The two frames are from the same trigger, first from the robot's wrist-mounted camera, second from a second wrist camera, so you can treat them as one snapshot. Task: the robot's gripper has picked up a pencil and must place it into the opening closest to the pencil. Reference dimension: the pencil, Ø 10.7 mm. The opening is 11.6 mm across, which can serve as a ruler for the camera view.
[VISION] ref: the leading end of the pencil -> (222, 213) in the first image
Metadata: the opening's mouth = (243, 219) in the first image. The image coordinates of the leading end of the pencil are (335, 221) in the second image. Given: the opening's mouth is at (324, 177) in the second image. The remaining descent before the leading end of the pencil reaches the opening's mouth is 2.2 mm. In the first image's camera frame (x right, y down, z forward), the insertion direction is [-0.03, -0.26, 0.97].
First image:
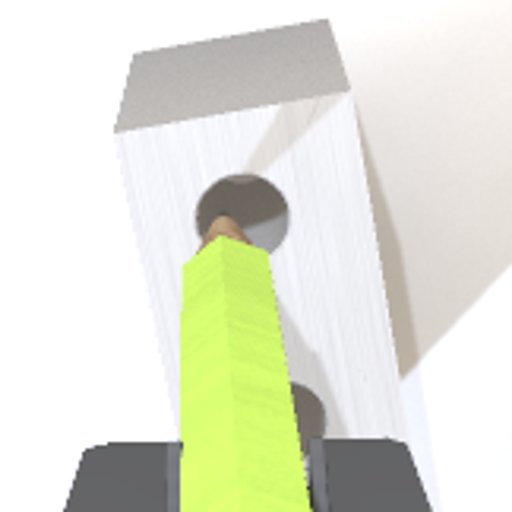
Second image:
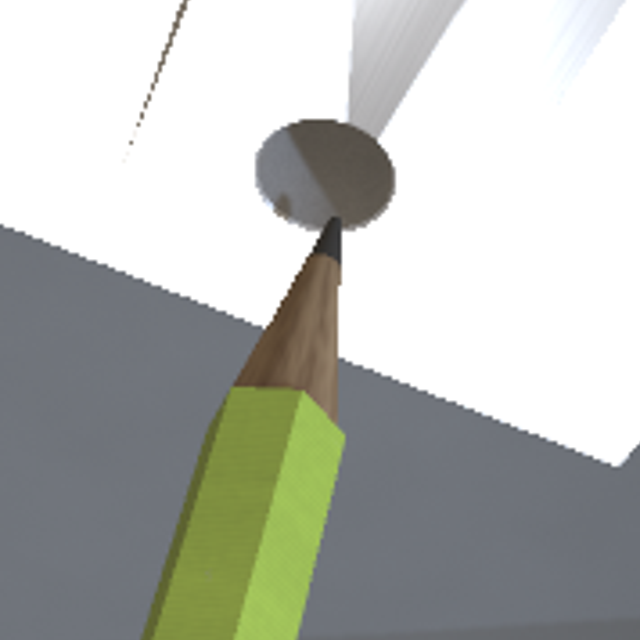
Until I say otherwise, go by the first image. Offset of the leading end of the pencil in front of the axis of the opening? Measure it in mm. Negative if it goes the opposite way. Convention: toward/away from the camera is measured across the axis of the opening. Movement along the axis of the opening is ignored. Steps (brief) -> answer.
The first image: leading end at (222, 213), opening at (243, 219)
The second image: leading end at (335, 221), opening at (324, 177)
Let g be the gap along the axis, d the offset away from the first image's camera, and s the offset to the right in the first image
s ≈ -2.5 mm
In the first image it looks -0.8 mm out along the axis: 0.34 g + 0.94 d + 0.02 s = -0.8
In the second image it looks 3.3 mm out along the axis: 0.64 g - 0.72 d - 0.28 s = 3.3
Solving: g = 2.2 mm, d = -1.6 mm
=> +1.6
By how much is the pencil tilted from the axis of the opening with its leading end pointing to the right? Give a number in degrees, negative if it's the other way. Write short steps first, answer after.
Leading end at (222, 213)
50 mm back along its center line: (237, 383)
If it were straight, that would be at (222, 403)
The difference has a component of 15.2 px to the right
At about 11.17 px/mm, that's 15.2 / 11.17 = 1.4 mm
Its rear end leans asin(1.4 / 50) = 2° that way, so its leading end points to the left
=> -2
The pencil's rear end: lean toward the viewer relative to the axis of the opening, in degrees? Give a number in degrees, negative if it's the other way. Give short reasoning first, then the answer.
Leading end at (222, 213)
50 mm back along its center line: (237, 383)
If it were straight, that would be at (222, 403)
The difference has a component of 19.0 px toward the viewer
At about 10.27 px/mm, that's 19.0 / 10.27 = 1.9 mm
Its rear end leans asin(1.9 / 50) = 2° that way, so its leading end points away from the viewer
=> +2
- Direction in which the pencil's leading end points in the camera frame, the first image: [-0.05, -0.22, 0.97]
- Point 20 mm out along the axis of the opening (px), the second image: (285, 343)
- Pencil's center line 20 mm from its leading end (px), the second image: (286, 392)
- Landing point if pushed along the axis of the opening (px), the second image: (338, 204)
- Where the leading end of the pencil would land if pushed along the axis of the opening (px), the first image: (223, 207)
